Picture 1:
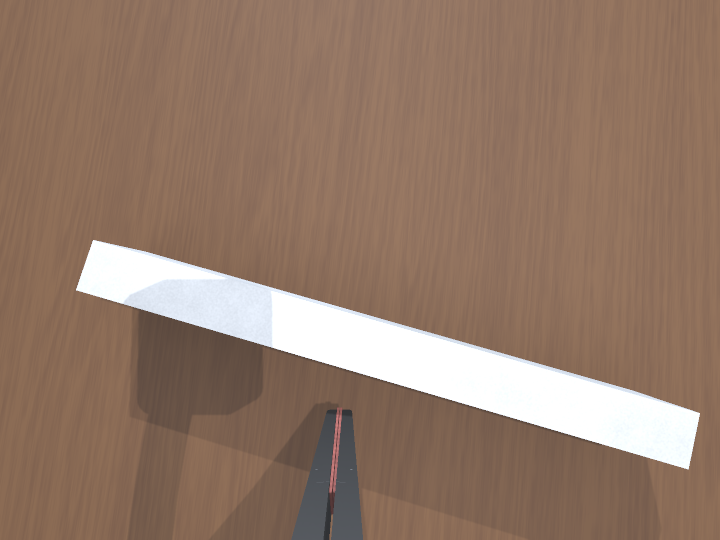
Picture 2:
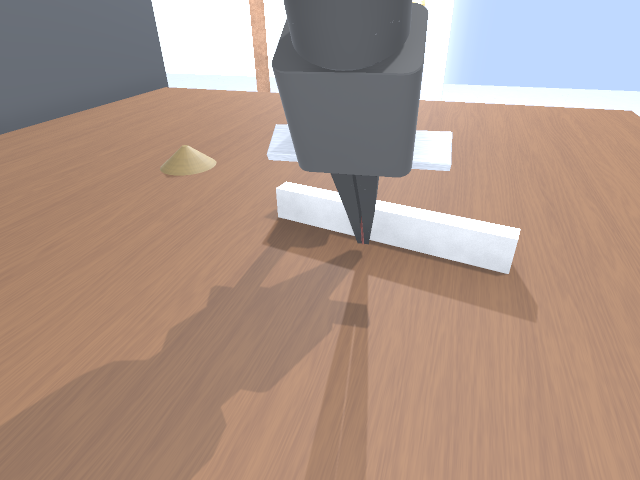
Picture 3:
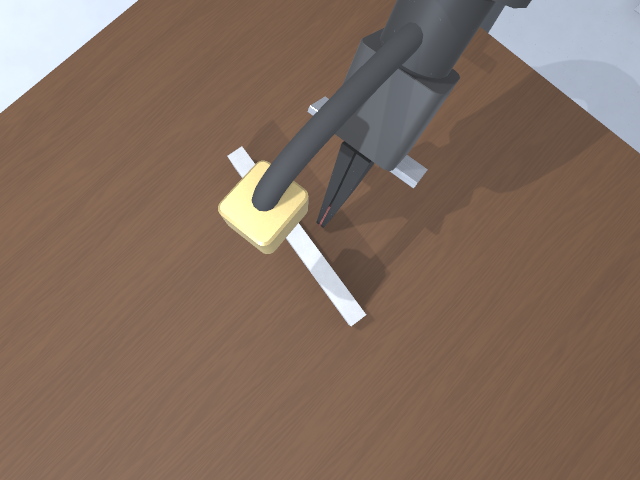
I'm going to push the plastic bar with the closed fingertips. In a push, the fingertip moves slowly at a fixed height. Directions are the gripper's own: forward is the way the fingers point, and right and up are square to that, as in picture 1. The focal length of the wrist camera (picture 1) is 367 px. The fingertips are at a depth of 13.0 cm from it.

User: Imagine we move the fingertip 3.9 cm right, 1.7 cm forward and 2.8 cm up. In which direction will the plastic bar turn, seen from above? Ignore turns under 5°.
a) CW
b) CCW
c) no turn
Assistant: b
